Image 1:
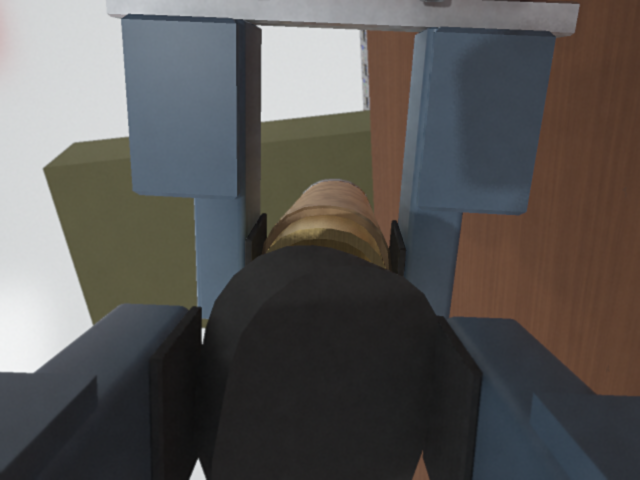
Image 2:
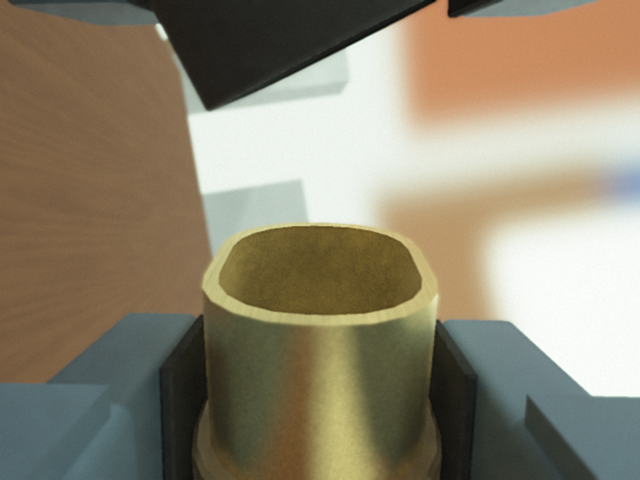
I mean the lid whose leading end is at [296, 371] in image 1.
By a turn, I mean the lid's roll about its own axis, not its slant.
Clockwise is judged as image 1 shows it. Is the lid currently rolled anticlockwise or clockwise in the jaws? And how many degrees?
Clockwise, 10 deg
